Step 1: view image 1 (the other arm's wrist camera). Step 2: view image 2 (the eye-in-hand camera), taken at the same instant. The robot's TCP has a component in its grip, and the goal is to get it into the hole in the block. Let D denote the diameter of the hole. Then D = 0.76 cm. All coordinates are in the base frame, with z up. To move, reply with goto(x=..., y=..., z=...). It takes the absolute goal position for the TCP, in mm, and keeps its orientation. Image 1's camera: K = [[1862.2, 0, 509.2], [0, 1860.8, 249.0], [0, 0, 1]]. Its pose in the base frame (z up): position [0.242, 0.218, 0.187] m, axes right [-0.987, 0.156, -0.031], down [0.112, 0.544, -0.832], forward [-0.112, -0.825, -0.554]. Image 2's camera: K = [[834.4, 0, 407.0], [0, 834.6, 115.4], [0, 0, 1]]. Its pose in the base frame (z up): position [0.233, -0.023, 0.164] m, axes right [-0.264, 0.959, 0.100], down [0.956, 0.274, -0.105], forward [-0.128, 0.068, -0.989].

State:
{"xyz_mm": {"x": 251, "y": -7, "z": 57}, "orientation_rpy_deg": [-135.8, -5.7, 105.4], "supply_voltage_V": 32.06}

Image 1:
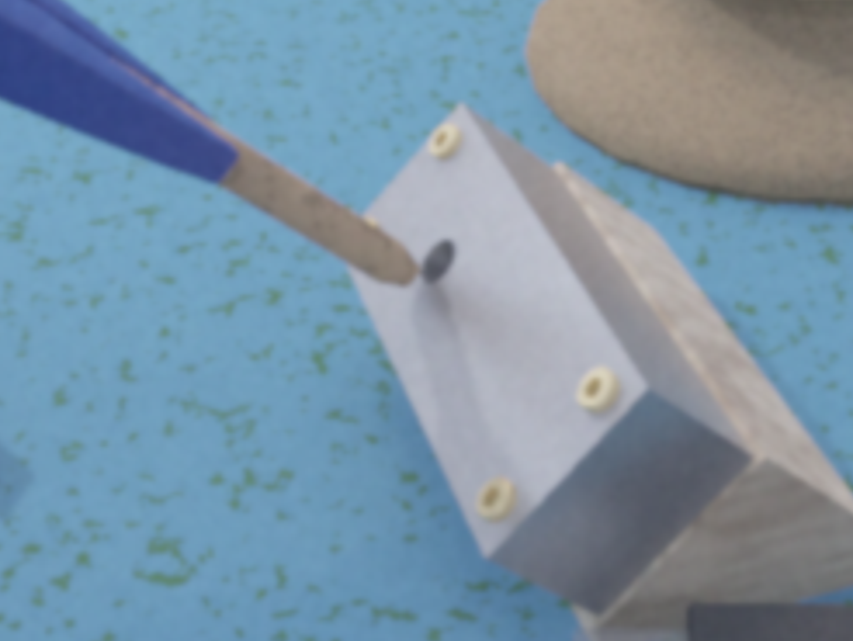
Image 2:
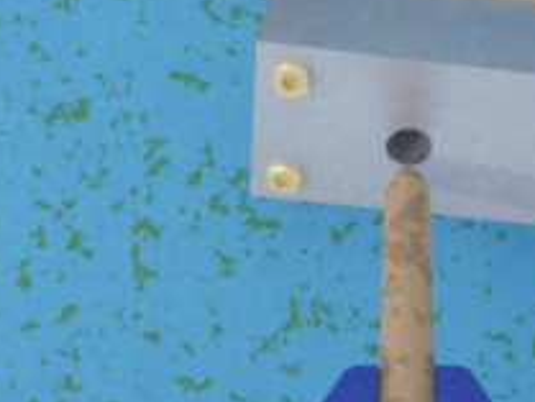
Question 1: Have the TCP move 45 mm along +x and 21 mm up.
goto(x=296, y=-7, z=78)
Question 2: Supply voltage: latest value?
32.06 V
